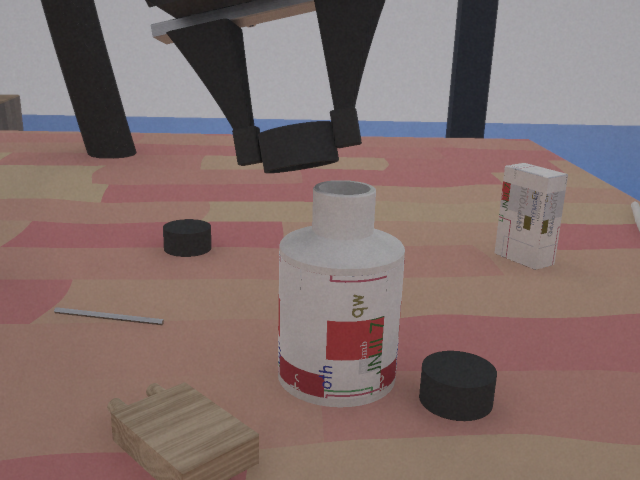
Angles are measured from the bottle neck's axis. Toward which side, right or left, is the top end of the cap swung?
left

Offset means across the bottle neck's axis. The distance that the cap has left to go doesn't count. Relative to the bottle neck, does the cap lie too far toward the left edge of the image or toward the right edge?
It lies too far toward the left edge.

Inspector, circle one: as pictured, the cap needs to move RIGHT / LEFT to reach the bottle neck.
Right

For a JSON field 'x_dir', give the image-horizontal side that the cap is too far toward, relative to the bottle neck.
left

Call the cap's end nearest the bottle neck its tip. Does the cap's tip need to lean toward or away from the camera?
It needs to lean away from the camera.
